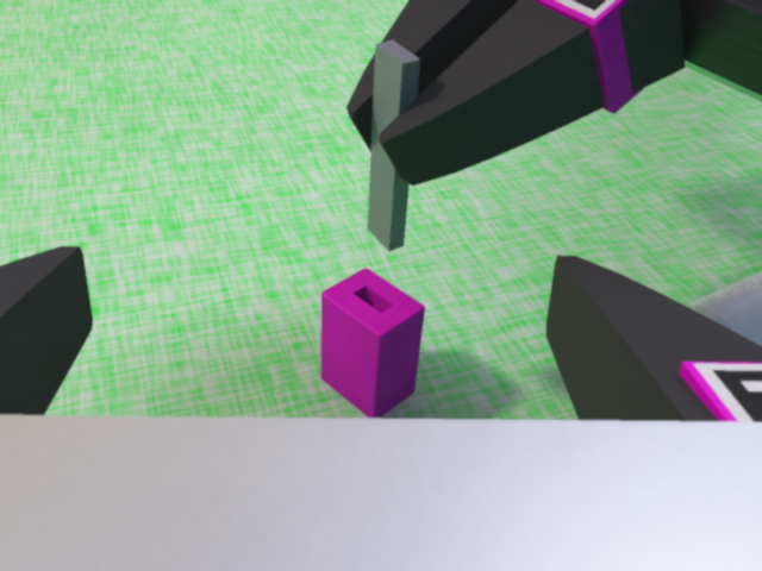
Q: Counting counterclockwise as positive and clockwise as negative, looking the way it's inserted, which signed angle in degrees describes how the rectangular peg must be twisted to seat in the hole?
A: 13°
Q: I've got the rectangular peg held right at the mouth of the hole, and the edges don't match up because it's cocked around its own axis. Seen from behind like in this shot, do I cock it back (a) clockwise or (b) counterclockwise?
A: b
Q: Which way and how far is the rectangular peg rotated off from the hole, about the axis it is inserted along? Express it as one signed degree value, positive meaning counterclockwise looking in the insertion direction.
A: -13°
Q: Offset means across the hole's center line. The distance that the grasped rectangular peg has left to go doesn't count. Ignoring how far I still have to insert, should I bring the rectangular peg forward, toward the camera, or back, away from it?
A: I should bring it forward.
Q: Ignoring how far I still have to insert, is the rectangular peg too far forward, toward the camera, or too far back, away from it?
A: It's too far back.
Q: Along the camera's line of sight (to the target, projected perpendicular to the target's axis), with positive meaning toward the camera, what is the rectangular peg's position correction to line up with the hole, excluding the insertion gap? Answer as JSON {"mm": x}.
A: {"mm": 2.3}
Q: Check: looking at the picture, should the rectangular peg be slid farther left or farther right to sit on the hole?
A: Farther left
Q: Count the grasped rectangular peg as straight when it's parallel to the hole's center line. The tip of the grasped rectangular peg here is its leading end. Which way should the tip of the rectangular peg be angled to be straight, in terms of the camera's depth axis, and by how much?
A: Toward the camera, 4°
